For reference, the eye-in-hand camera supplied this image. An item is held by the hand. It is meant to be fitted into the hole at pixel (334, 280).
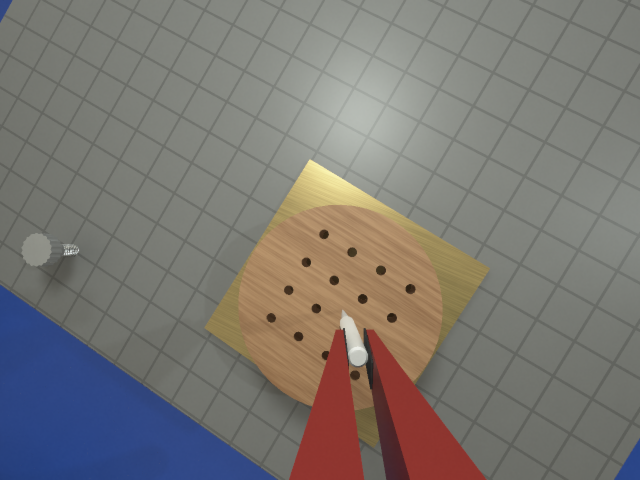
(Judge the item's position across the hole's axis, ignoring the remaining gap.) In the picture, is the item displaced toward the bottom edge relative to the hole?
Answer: Yes
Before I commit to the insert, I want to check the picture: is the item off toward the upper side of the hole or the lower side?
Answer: It's off toward the lower side in the picture.
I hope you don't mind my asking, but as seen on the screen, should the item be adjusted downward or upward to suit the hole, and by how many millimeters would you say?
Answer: Upward, 21.8 mm
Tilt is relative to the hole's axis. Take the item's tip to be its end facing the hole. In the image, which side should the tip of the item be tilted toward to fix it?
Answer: Right
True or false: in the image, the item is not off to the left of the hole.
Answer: True
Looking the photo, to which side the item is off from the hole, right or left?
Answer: Right
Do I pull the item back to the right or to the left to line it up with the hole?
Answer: left
